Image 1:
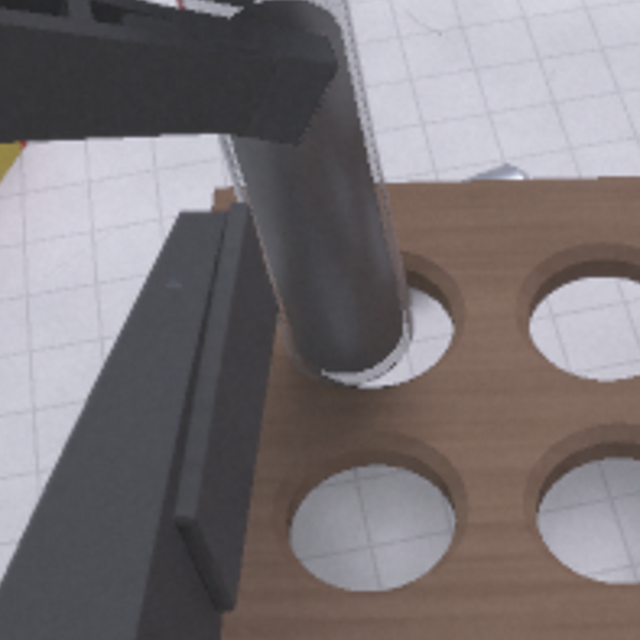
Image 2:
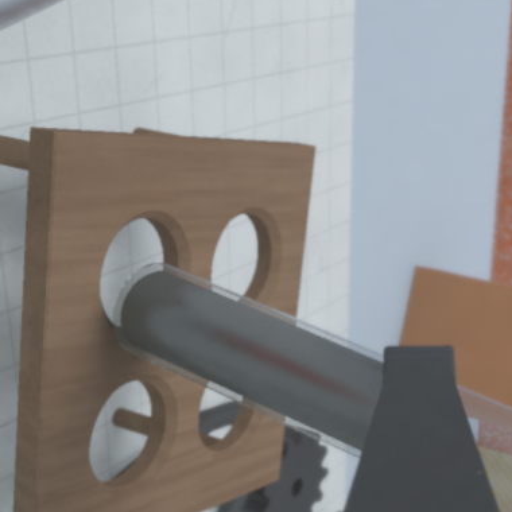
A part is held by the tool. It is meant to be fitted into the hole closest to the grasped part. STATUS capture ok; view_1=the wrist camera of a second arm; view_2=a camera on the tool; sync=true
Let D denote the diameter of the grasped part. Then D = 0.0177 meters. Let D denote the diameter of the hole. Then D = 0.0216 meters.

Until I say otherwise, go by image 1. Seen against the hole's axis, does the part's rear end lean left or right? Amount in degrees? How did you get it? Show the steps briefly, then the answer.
Leading end at (350, 333)
50 mm back along its center line: (285, 88)
If it were straight, that would be at (315, 52)
The difference has a component of 32.9 px left
At about 8.84 px/mm, that's 32.9 / 8.84 = 3.7 mm
Its rear end leans asin(3.7 / 50) = 4° that way, so its leading end points right
Answer: left, 4°
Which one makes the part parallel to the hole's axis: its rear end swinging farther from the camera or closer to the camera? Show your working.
Leading end at (350, 333)
50 mm back along its center line: (285, 88)
If it were straight, that would be at (315, 52)
The difference has a component of 30.0 px closer to the camera
At about 5.93 px/mm, that's 30.0 / 5.93 = 5.1 mm
Its rear end leans asin(5.1 / 50) = 6° that way, so its leading end points farther from the camera
Answer: farther
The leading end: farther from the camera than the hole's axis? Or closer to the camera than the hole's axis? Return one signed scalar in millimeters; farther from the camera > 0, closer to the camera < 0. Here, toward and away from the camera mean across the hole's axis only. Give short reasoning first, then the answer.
Image 1: leading end at (350, 333), hole at (375, 316)
Image 2: leading end at (145, 306), hole at (148, 276)
Let g be the gap along the axis, d the offset away from image 1's camera, and s the offset to the right in image 1
s ≈ -3.7 mm
In image 1 it looks -1.9 mm out along the axis: 0.64 g + 0.76 d + 0.01 s = -1.9
In image 2 it looks 0.8 mm out along the axis: 0.78 g - 0.23 d + 0.58 s = 0.8
Solving: g = 2.4 mm, d = -4.5 mm
Answer: -4.5
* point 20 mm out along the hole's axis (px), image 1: (363, 215)
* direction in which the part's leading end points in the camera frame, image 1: [0.01, 0.60, 0.80]
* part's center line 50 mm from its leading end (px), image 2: (363, 402)
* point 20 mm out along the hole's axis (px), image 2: (235, 299)
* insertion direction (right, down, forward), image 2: [-0.90, -0.24, 0.36]
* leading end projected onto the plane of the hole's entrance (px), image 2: (134, 303)
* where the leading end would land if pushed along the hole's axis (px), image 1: (351, 344)
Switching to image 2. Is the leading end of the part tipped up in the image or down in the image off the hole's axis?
up
